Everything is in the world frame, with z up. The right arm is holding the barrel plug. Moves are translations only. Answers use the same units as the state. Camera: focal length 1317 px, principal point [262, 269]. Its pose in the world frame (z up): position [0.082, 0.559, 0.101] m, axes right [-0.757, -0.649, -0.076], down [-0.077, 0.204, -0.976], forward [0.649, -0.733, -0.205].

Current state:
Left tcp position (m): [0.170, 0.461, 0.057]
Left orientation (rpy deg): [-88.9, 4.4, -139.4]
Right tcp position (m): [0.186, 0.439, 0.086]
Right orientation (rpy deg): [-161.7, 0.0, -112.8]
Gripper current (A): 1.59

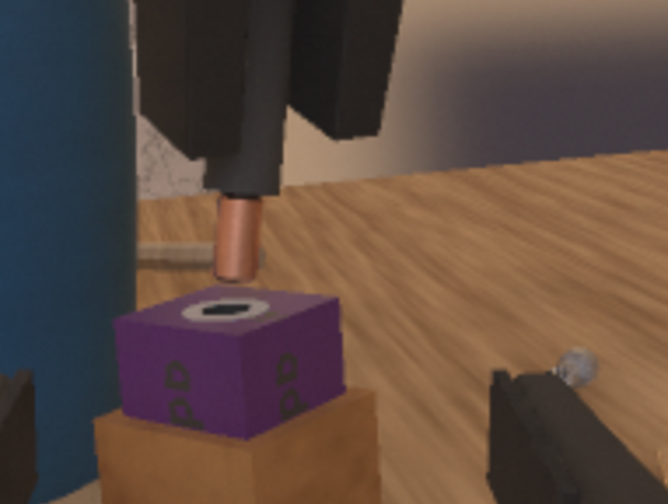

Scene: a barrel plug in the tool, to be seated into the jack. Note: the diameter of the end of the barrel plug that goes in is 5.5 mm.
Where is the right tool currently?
[0.186, 0.439, 0.086]
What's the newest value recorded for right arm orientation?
[-161.7, 0.0, -112.8]
